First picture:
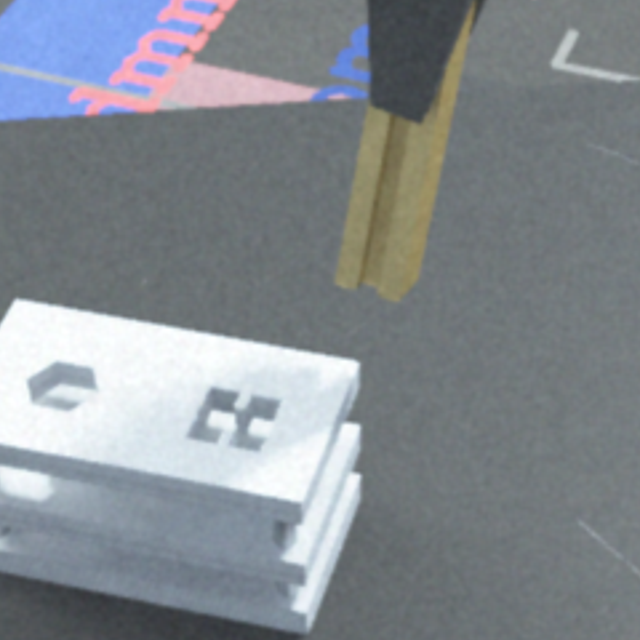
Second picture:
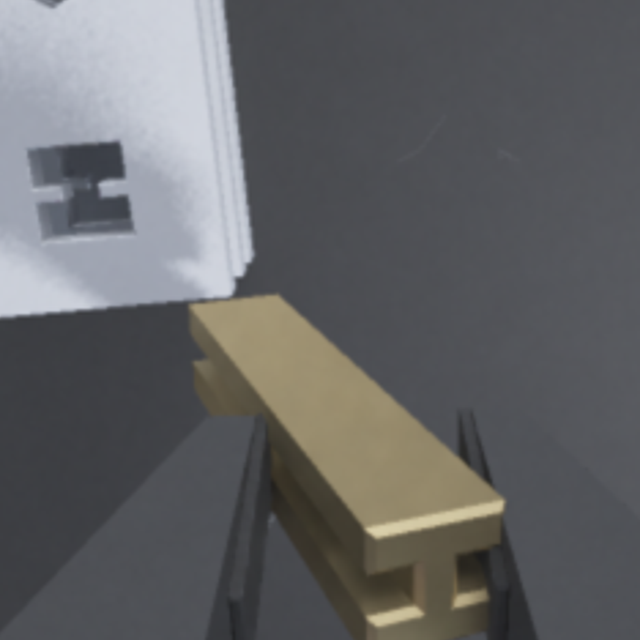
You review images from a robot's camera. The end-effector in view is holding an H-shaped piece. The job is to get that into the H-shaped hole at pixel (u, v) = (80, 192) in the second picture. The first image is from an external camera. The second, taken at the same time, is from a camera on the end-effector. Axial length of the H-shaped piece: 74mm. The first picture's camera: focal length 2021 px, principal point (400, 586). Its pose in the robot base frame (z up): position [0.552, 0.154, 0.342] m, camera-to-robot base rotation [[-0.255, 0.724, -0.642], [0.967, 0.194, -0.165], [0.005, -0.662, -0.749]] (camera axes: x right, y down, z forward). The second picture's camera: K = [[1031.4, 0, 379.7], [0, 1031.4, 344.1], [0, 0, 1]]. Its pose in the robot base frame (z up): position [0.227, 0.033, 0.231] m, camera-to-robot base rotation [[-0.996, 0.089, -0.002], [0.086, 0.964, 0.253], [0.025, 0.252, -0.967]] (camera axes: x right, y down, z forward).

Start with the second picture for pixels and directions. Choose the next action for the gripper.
Swing the H-shaped piece's rear end 20 deg left and 4 deg up in the image, pivoting on its tip. Turn it 4 deg counterclockwise, as seen from its rear end. Move the H-shaped piece 27 mm left and 21 mm up in the image. Then push it straight in.
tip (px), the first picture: (376, 284)
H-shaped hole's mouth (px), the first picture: (234, 418)
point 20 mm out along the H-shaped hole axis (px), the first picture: (229, 344)
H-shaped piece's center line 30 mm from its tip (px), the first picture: (404, 141)
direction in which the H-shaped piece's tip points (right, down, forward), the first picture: [-0.19, 0.85, 0.50]
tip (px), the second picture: (234, 341)
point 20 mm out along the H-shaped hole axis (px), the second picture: (45, 207)
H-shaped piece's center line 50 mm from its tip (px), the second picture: (347, 475)
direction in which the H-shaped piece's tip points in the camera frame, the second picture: [-0.37, -0.30, 0.88]
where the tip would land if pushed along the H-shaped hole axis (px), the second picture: (247, 312)
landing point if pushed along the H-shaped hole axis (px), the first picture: (376, 357)
